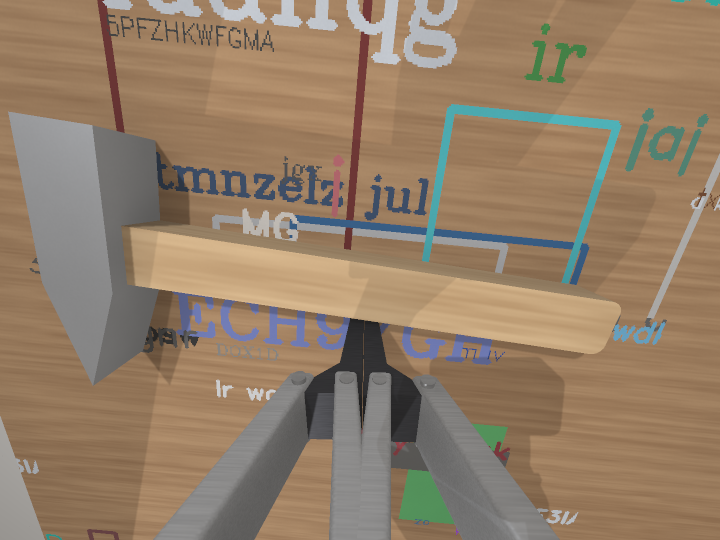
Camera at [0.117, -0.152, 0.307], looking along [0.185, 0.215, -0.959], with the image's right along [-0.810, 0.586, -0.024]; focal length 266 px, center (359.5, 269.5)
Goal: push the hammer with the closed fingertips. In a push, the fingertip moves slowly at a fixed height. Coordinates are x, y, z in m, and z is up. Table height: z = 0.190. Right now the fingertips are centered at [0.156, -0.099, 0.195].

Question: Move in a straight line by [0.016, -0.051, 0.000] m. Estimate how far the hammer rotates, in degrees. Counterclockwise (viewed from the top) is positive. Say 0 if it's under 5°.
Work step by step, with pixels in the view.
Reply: The push goes from [363, 336] to [266, 270].
In the view, it goes mostly left.
The center of mass is at [136, 244]. Projected to the push's height, it's at [150, 241].
The push's line passes above the center of mass.
Pushing left, above the center of mass, turns it counterclockwise.
Answer: 17
